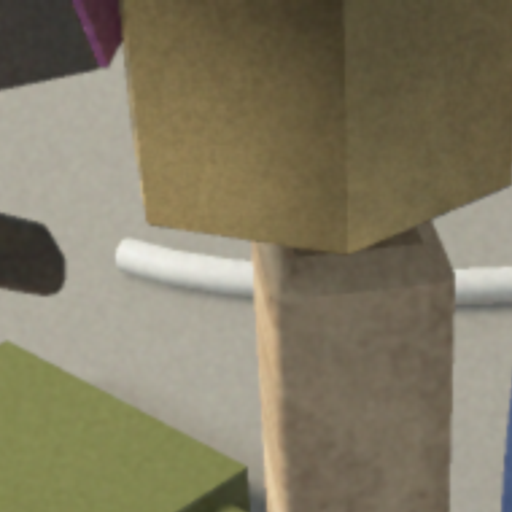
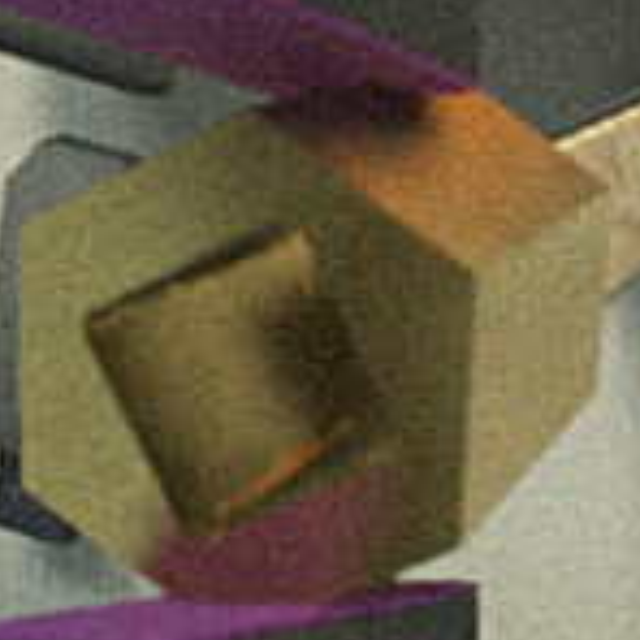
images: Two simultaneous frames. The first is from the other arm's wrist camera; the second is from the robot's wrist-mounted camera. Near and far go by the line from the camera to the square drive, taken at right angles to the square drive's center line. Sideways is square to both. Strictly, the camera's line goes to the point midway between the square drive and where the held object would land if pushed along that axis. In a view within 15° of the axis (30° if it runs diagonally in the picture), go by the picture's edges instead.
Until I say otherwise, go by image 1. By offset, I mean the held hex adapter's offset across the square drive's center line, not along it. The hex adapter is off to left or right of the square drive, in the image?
Left
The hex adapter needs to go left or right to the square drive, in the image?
Right
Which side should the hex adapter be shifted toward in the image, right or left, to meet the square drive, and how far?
Right, 2.2 mm
